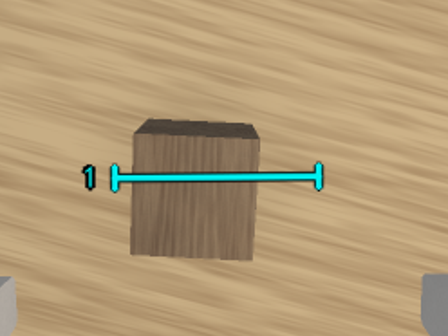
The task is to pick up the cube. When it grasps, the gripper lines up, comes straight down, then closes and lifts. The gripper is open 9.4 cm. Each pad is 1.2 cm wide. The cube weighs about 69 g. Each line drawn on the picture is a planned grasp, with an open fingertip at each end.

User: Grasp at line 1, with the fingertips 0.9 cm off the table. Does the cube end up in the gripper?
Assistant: Yes.
